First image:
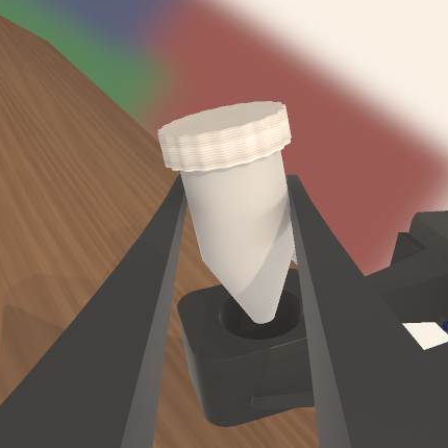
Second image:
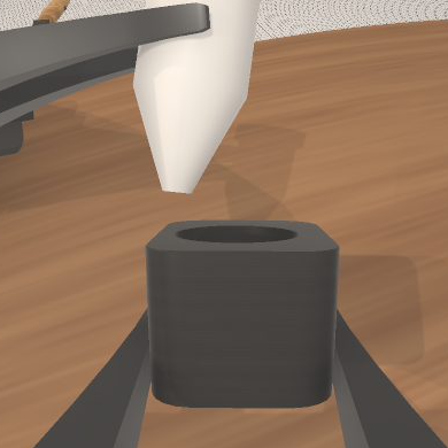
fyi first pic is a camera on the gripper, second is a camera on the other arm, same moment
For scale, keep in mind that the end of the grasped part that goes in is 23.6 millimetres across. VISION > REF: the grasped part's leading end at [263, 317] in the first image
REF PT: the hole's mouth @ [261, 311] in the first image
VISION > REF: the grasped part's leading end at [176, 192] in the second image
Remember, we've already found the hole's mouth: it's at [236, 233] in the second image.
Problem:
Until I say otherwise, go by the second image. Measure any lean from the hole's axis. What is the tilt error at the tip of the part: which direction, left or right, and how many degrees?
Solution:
Left, 7°
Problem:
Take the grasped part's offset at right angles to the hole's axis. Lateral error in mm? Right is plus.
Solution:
-12.1 mm
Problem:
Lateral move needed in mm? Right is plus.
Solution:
12.1 mm
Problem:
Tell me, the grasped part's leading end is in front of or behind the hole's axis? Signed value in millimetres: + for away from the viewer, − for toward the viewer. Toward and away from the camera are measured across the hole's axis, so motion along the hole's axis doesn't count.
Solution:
+4.0
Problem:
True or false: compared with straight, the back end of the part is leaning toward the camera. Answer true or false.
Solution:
false
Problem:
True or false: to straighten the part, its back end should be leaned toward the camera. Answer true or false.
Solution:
true
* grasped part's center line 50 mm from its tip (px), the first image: [224, 133]
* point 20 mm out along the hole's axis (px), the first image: [257, 254]
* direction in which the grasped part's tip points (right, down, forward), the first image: [0.20, 0.93, 0.29]
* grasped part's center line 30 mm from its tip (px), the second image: [195, 51]
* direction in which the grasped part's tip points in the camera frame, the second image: [-0.12, 0.97, 0.19]
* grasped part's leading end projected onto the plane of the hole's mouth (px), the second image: [177, 231]
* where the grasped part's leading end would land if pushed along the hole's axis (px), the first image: [265, 339]
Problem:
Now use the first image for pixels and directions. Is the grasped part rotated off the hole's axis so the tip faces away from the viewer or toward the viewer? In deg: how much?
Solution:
toward, 5°
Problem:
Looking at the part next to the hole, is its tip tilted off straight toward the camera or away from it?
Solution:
Its tip is tilted off toward the camera.
